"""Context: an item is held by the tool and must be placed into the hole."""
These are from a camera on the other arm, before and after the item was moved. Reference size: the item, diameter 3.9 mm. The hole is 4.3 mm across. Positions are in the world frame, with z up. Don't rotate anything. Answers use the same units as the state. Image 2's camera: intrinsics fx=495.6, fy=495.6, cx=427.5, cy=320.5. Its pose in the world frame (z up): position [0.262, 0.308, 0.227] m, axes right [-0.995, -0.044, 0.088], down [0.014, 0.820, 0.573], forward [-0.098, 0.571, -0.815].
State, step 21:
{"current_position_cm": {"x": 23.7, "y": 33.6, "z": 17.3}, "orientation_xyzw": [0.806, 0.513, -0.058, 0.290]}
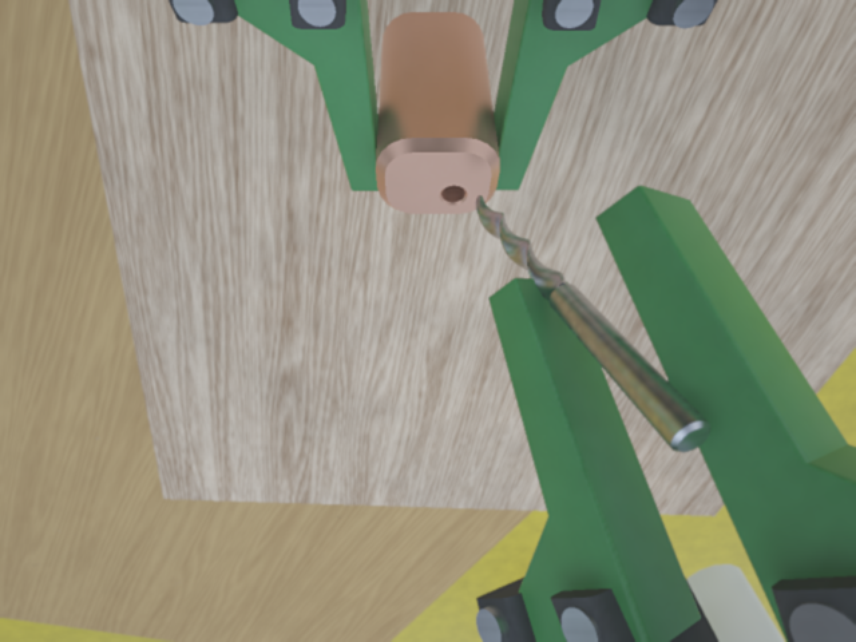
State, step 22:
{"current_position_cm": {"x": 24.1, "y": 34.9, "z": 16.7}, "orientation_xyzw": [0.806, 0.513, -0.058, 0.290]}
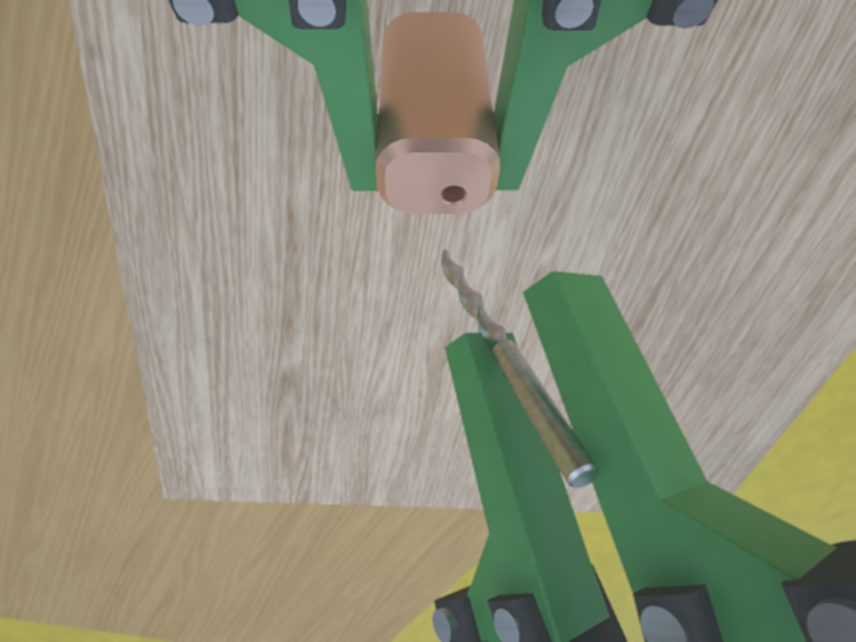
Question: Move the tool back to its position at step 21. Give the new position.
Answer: {"x": 23.7, "y": 33.6, "z": 17.3}
